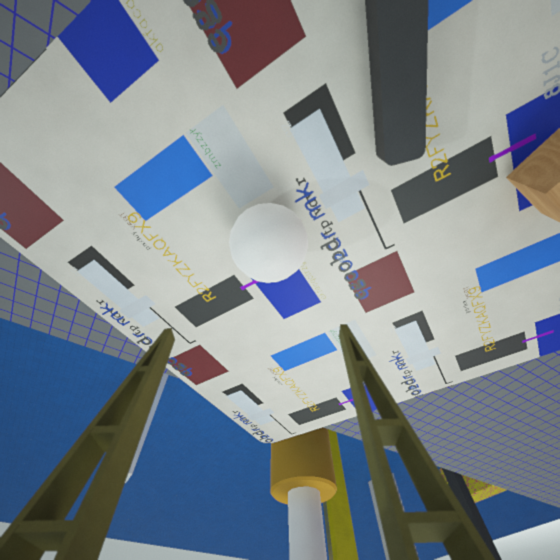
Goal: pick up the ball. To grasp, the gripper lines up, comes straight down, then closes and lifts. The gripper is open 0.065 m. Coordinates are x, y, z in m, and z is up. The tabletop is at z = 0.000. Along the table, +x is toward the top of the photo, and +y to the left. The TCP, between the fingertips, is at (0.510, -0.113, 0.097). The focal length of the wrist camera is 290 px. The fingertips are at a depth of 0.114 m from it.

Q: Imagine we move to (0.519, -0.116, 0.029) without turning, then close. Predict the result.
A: It's held firmly, and lifts cleanly.

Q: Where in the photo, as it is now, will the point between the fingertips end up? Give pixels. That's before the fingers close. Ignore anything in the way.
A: (267, 234)

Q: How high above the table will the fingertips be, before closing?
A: 0.029 m
